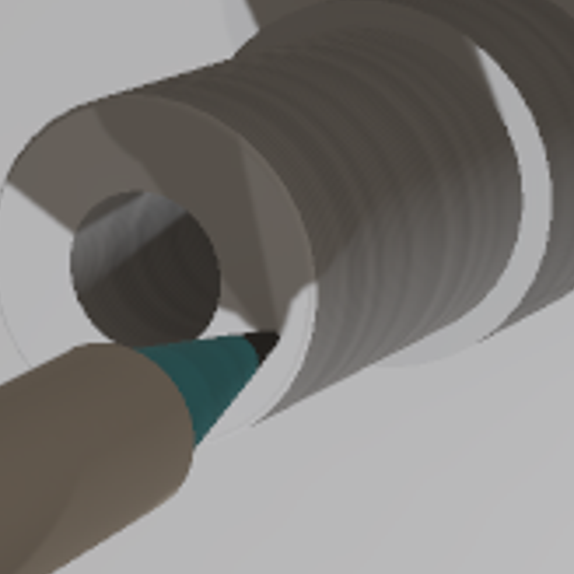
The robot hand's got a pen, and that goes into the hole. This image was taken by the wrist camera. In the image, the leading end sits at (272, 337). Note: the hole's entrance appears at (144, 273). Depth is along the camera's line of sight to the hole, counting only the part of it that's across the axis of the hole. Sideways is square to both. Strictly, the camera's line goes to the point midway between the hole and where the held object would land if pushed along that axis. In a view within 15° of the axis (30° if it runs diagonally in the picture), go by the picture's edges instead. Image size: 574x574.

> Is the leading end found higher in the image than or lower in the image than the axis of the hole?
Lower

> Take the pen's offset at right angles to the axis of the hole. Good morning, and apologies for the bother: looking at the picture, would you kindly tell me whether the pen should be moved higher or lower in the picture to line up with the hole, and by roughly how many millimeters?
Higher, by 7 mm

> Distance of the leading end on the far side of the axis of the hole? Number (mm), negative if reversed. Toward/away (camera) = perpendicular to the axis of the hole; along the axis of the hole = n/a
-6

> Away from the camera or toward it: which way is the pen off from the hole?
toward

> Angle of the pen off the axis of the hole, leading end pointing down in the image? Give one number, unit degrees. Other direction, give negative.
-2

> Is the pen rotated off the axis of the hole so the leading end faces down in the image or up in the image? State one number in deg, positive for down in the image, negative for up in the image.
-2
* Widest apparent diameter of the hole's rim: 169 px
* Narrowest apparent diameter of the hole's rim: 144 px
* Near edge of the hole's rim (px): (211, 242)
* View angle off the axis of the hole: 30°
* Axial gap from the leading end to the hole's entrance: 0 mm
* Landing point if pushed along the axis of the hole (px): (273, 337)
